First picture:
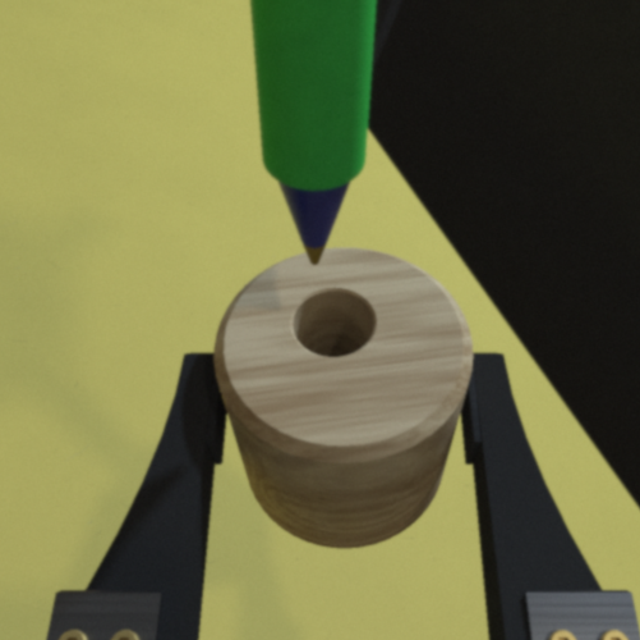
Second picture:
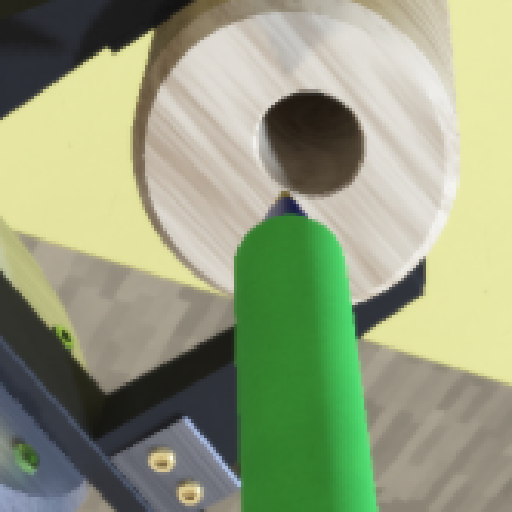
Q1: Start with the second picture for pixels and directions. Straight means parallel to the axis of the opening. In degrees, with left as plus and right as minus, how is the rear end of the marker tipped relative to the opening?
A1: -4°

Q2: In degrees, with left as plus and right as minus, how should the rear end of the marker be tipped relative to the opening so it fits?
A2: +4°

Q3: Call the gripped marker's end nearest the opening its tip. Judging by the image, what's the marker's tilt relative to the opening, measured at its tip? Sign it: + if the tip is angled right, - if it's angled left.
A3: -4°

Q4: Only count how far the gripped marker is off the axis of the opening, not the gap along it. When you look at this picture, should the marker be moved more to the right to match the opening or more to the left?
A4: right

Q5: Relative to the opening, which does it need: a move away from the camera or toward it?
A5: away

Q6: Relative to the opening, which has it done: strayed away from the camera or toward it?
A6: toward
